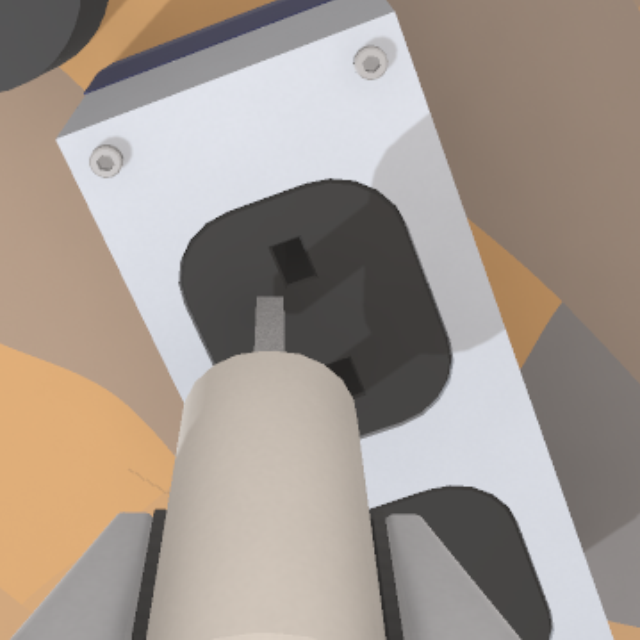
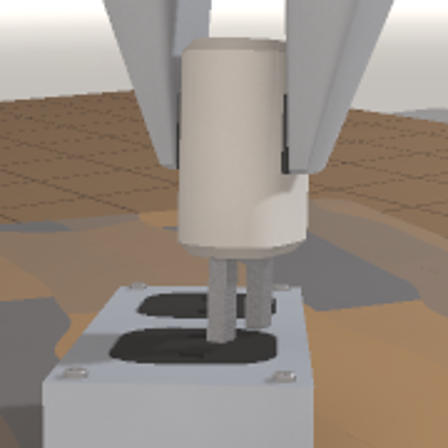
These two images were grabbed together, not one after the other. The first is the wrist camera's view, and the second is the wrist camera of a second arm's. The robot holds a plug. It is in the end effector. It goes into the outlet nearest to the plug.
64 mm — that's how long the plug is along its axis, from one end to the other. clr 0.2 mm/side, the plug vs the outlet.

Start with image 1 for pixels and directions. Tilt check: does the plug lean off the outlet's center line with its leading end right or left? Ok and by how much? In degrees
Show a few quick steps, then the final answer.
Leading end at (271, 376)
30 mm back along its center line: (269, 524)
If it were straight, that would be at (274, 520)
The difference has a component of 4.6 px left
At about 8.23 px/mm, that's 4.6 / 8.23 = 0.6 mm
Its tail end leans asin(0.6 / 30) = 1° that way, so its leading end points right
=> right, 1°
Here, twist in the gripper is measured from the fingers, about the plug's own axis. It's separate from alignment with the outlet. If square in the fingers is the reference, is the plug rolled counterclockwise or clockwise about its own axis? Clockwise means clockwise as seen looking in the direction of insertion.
counterclockwise
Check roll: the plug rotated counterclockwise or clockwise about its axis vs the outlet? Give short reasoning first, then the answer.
Across its leading end, its midline runs from (258, 376) to (284, 376)
Matched to the outlet, that would run from (259, 380) to (283, 372)
So it's rolled about 20° clockwise
=> clockwise
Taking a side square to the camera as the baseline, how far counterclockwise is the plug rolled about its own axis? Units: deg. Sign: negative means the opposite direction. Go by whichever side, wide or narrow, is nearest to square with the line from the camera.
+1
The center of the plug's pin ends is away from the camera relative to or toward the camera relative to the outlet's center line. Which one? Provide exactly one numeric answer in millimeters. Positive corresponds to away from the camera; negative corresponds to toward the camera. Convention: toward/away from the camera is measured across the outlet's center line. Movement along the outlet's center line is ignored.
+7.8
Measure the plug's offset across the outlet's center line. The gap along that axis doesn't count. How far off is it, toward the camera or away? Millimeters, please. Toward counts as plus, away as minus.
-7.8 mm
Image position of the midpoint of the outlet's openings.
(318, 322)
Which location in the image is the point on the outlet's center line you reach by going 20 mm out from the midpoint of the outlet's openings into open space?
(328, 403)
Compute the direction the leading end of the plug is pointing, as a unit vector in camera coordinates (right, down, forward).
[-0.01, -0.31, 0.95]
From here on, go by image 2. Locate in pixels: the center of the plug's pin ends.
(240, 334)
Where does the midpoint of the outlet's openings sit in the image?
(194, 344)
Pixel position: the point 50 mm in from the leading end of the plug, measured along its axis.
(246, 106)
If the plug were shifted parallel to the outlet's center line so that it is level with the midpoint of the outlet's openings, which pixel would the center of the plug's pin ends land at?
(240, 341)
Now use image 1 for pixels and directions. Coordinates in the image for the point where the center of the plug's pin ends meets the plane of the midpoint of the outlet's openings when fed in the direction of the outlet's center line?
(271, 370)
